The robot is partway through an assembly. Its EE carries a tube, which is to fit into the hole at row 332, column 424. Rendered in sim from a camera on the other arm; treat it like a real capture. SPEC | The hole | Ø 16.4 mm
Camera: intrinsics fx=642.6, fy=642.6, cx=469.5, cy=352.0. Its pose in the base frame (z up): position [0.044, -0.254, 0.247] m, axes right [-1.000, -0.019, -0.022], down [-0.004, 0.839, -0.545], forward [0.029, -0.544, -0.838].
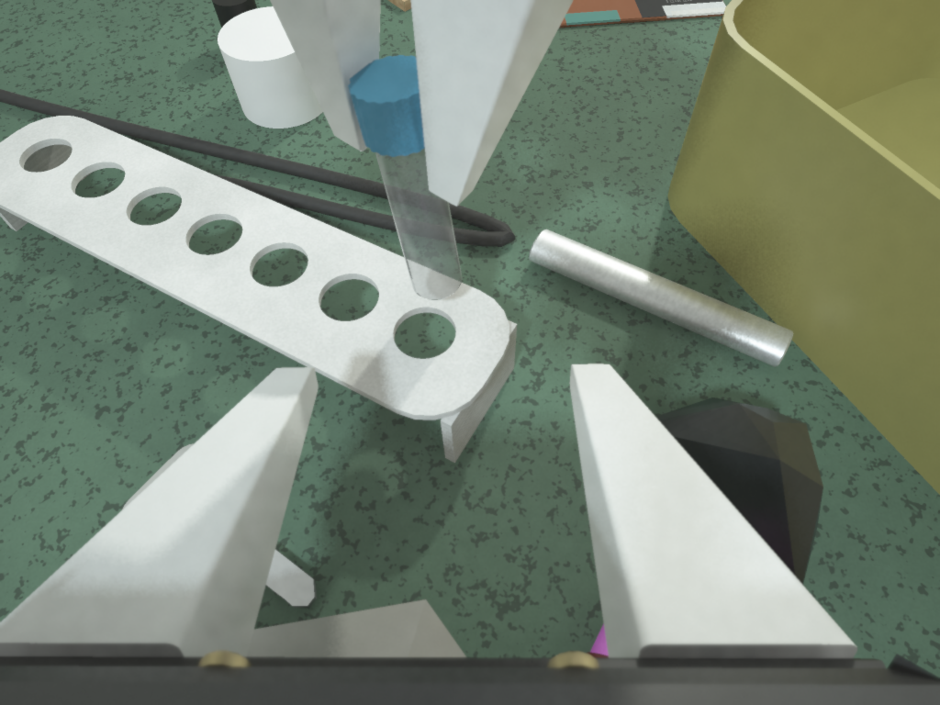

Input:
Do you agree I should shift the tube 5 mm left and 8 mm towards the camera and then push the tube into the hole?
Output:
No. Swing the tube's rear end 5° right and 4° towards the camera, pivoting on its tip. Then make that move, and slide it straight in.

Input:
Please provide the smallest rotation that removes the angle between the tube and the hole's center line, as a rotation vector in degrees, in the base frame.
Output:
[-4, -5, 0]

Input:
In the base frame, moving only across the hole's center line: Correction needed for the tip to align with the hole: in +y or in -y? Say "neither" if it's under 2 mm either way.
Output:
+y

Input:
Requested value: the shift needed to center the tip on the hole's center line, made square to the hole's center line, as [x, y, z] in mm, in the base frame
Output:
[3.6, 8.8, 0.0]

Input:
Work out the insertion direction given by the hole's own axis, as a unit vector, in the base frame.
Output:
[0.00, 0.00, -1.00]
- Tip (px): (437, 282)
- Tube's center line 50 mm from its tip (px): (397, 106)
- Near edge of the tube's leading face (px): (439, 299)
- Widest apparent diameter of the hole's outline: 63 px
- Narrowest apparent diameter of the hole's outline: 51 px
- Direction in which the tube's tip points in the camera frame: [0.12, 0.59, 0.80]
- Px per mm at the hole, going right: 3.9
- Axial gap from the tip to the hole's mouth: 9 mm
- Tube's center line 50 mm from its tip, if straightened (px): (420, 114)
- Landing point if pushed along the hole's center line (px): (439, 305)
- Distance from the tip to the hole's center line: 9 mm
